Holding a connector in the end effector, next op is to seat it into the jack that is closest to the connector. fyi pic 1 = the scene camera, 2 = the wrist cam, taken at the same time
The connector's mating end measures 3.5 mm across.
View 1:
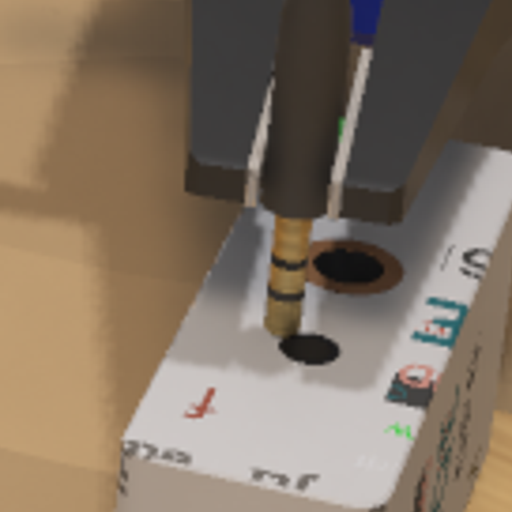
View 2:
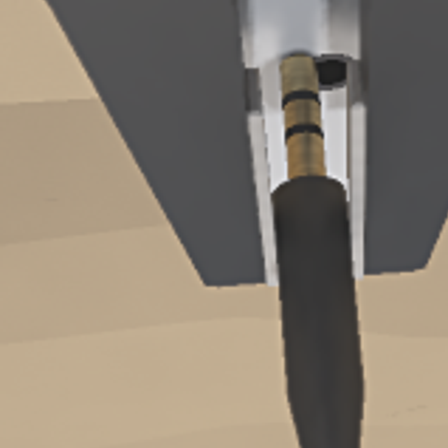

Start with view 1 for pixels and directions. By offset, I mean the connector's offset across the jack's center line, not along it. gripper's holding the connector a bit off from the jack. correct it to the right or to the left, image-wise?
to the right

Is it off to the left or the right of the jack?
left

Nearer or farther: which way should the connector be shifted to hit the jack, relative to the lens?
Nearer

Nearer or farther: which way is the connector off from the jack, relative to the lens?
Farther

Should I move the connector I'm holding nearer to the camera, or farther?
I should move it nearer.
